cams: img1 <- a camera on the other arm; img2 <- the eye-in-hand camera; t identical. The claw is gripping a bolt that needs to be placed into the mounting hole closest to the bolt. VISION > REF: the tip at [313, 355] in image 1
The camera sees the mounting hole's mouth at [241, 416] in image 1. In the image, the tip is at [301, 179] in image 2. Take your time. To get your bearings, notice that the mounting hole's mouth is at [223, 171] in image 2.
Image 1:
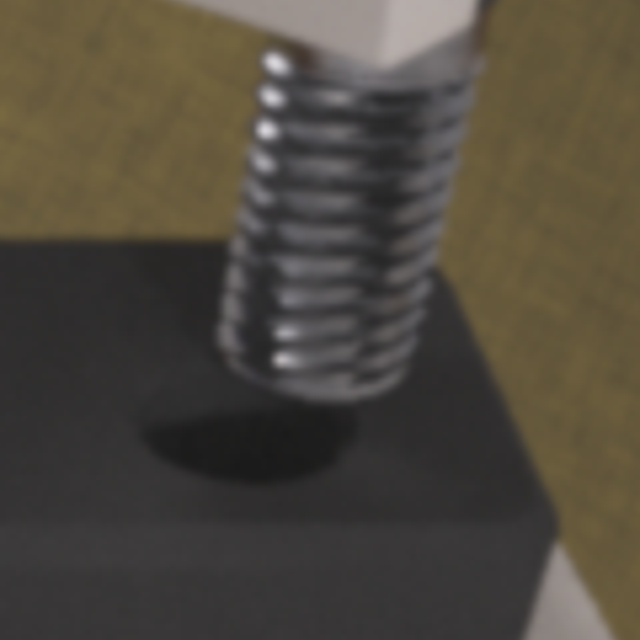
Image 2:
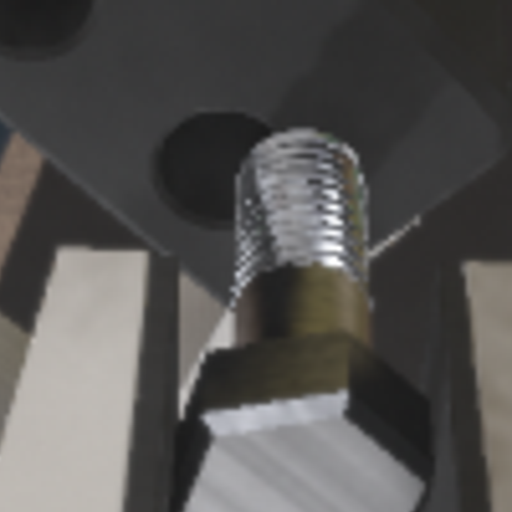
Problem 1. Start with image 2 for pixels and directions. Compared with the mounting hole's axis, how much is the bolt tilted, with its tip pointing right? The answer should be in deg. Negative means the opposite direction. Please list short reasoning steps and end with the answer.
Tip at [301, 179]
30 mm back along its center line: [301, 447]
If it were straight, that would be at [301, 447]
The difference has a component of 0.0 px right
At about 15.44 px/mm, that's 0.0 / 15.44 = 0.0 mm
Its tail end leans asin(0.0 / 30) = 0° that way
Final answer: 0
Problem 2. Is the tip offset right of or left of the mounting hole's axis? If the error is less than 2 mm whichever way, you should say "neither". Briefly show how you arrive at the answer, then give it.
Tip at [301, 179], mounting hole at [223, 171]
Gap along the axis ≈ 0.8 mm
Pushed straight in, it lands at [301, 173]
Its miss has a component of 78.0 px right
Scale that way ≈ 12.83 px/mm
Offset = 78.0 / 12.83 = 6.1 mm
Final answer: Right
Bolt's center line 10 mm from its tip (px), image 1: [347, 173]
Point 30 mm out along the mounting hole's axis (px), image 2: [208, 436]
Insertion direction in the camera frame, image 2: [0.02, -0.70, 0.71]
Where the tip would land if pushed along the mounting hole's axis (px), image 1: [310, 369]
